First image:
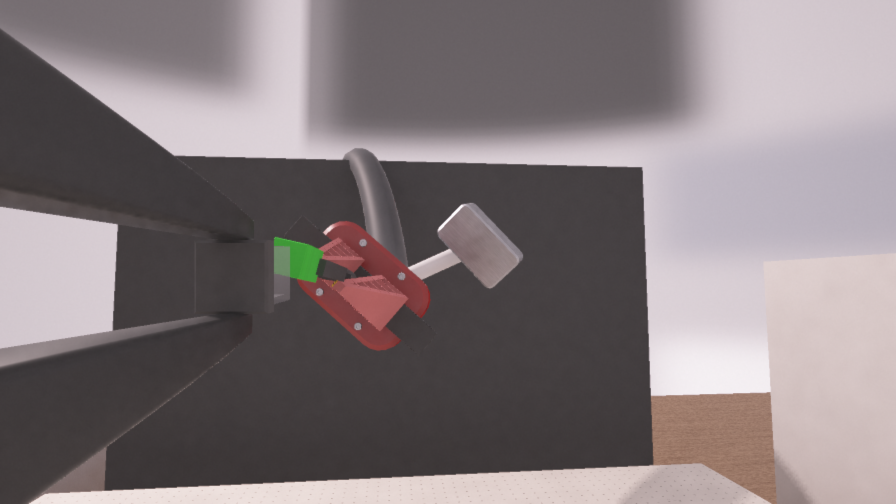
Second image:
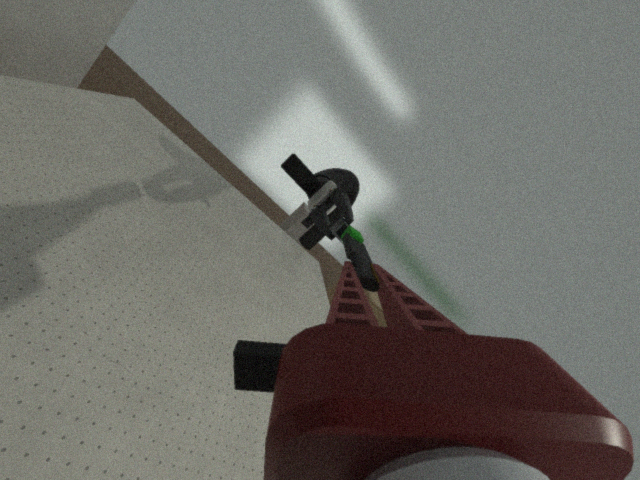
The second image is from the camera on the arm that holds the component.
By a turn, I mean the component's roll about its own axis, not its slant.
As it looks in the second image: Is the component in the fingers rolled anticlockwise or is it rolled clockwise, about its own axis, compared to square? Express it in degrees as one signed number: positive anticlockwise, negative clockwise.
-28
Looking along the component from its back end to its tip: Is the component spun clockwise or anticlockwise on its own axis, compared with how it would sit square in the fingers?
Clockwise
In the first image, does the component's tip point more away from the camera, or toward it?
Toward
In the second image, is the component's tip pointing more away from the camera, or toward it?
Away
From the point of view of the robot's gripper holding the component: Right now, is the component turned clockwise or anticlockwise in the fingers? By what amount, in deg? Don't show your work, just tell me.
Clockwise, 28 degrees
